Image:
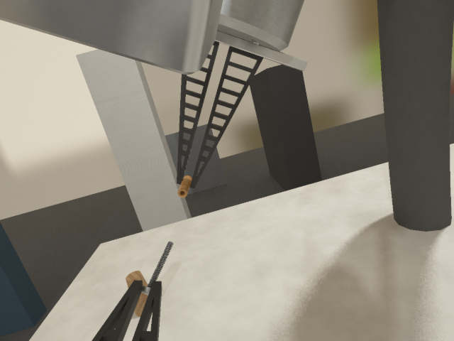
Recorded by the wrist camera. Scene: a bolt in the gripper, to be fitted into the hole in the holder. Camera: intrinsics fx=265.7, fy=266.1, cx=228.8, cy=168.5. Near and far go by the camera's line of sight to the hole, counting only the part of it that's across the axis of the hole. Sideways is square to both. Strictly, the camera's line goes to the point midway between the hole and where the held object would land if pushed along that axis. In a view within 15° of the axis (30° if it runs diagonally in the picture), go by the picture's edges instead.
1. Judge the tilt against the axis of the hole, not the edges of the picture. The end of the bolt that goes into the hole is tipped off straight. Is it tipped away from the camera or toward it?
toward

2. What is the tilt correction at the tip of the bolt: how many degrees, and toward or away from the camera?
34° away from the camera

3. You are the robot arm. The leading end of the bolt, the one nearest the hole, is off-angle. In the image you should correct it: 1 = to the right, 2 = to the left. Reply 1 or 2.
2

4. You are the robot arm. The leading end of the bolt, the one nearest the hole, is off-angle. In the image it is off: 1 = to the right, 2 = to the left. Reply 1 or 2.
1

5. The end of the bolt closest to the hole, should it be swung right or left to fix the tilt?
It should be swung left.

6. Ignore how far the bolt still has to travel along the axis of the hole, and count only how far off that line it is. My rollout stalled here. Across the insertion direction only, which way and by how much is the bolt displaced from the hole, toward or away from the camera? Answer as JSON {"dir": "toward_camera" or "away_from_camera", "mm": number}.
{"dir": "toward_camera", "mm": 6.1}

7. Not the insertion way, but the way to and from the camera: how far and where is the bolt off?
6.1 mm too close to the camera

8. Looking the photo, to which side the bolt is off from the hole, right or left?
Right

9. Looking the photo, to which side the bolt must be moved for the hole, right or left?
Left
